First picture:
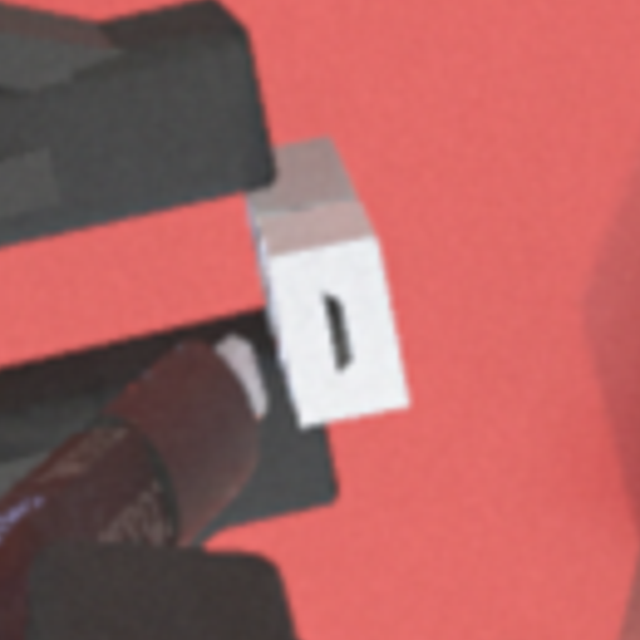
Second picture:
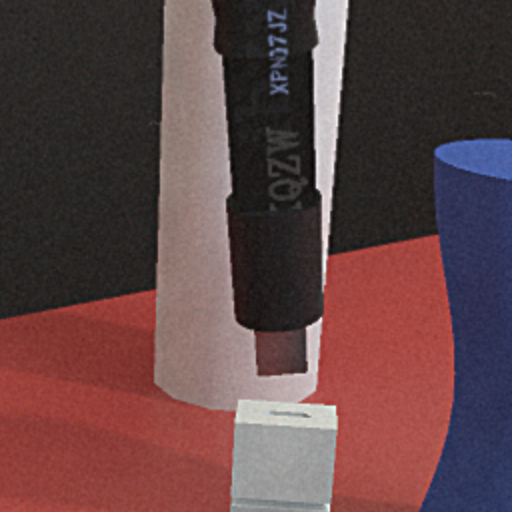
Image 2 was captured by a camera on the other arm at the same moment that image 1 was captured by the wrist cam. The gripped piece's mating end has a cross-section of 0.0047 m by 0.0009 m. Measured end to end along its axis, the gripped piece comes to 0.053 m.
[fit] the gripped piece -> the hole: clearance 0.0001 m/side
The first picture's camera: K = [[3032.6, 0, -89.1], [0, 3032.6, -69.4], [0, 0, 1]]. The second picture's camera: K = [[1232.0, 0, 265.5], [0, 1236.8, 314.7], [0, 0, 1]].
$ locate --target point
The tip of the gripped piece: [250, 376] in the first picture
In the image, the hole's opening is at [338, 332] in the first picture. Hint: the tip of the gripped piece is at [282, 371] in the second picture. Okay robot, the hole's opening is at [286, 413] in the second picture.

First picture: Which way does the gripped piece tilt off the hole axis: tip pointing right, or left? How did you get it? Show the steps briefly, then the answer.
Tip at [250, 376]
30 mm back along its center line: [45, 572]
If it were straight, that would be at [308, 596]
The difference has a component of 246.1 px left
At about 22.52 px/mm, that's 246.1 / 22.52 = 10.9 mm
Its rear end leans asin(10.9 / 30) = 21° that way, so its tip points right
Answer: Right

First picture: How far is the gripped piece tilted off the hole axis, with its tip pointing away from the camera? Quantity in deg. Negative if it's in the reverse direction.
+7
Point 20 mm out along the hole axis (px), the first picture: [384, 457]
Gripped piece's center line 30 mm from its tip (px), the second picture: [268, 85]
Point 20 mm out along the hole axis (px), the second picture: [299, 216]
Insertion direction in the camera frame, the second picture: [-0.06, 0.95, 0.31]
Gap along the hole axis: 6.4 mm
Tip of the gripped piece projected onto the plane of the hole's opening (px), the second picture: [278, 434]
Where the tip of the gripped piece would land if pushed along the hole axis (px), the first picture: [241, 339]

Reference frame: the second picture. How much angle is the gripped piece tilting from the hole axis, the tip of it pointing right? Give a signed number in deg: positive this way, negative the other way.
+5

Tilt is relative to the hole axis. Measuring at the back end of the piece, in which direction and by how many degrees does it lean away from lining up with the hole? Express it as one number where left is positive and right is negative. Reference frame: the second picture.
+5°

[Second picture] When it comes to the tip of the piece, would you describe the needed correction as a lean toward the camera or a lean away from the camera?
Toward
